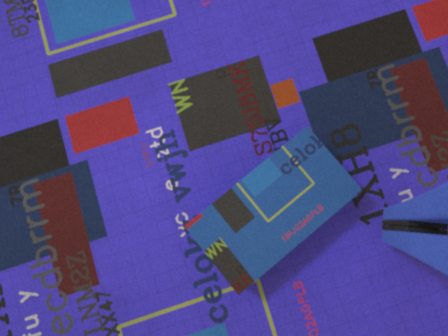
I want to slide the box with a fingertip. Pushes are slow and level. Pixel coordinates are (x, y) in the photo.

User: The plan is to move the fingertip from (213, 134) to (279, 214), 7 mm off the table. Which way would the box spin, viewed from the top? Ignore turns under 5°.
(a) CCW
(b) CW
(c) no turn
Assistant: c
